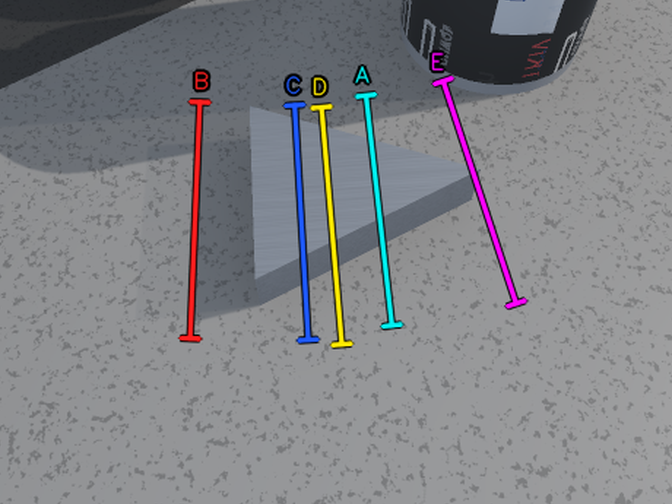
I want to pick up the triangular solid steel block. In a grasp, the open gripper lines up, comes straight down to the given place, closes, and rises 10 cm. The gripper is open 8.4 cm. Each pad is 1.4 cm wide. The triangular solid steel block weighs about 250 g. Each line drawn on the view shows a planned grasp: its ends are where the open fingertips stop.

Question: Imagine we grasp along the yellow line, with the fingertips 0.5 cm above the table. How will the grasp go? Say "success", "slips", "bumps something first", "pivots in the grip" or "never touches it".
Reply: success
